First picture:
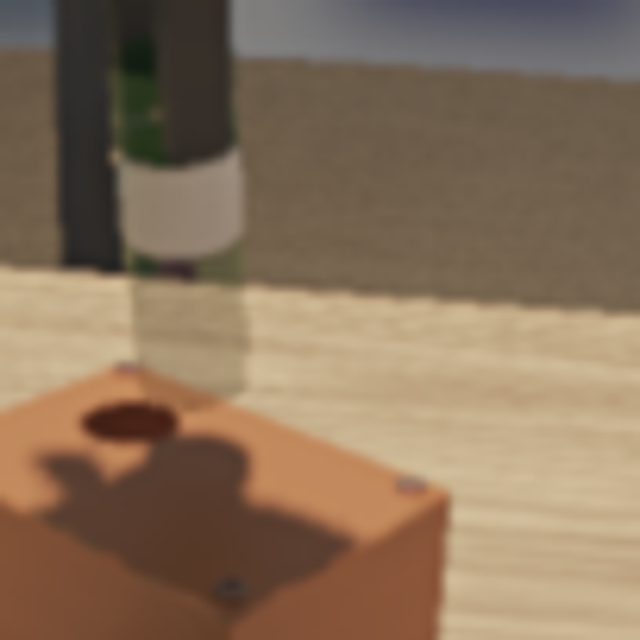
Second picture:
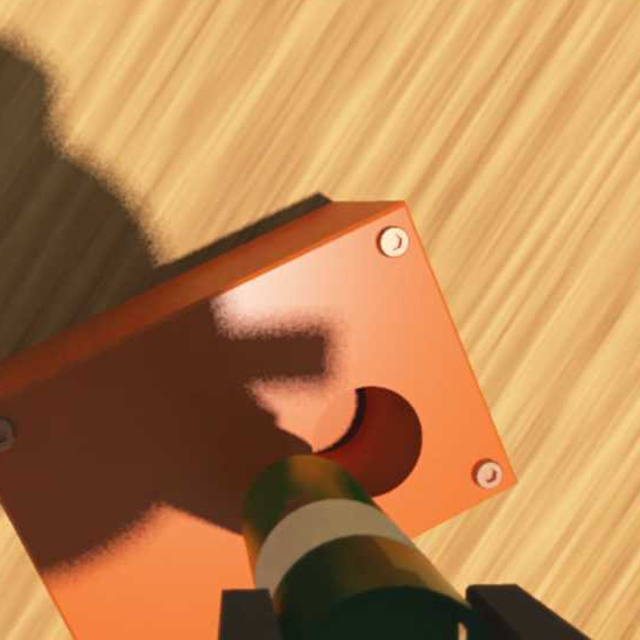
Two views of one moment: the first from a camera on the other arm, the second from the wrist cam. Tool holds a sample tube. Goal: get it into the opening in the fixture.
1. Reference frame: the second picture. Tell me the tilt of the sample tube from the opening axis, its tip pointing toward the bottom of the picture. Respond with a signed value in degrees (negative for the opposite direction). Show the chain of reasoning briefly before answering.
Tip at x=303, y=516
30 mm back along its center line: x=333, y=575
If it were straight, that would be at x=368, y=600
The difference has a component of 25.5 px toward the top of the picture
At about 7.38 px/mm, that's 25.5 / 7.38 = 3.5 mm
Its rear end leans asin(3.5 / 30) = 7° that way, so its tip points toward the bottom of the picture
Answer: 7
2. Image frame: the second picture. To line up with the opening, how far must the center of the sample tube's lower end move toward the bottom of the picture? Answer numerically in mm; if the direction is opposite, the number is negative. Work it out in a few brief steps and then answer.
Tip at x=303, y=516, opening at x=368, y=442
Gap along the axis ≈ 14.3 mm
Pushed straight in, it lands at x=280, y=488
Its miss has a component of 40.7 px toward the bottom of the picture
Scale that way ≈ 5.34 px/mm
Offset = 40.7 / 5.34 = 7.6 mm
Answer: -7.6
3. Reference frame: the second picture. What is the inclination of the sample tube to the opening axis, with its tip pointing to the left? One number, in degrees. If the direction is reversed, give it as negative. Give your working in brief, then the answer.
Tip at x=303, y=516
30 mm back along its center line: x=333, y=575
If it were straight, that would be at x=368, y=600
The difference has a component of 34.3 px to the left
At about 7.45 px/mm, that's 34.3 / 7.45 = 4.6 mm
Its rear end leans asin(4.6 / 30) = 9° that way, so its tip points to the right
Answer: -9
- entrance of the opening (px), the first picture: x=130, y=421
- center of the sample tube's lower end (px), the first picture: x=194, y=381
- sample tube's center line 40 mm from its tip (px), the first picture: x=180, y=188
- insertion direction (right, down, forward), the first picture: [-0.02, 0.94, 0.35]
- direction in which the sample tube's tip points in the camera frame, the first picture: [0.02, 0.85, 0.52]
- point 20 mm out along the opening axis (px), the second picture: x=412, y=477
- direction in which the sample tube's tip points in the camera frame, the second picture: [-0.01, -0.01, 1.00]
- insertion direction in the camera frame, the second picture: [-0.17, -0.13, 0.98]
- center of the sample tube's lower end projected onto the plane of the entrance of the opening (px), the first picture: x=195, y=450
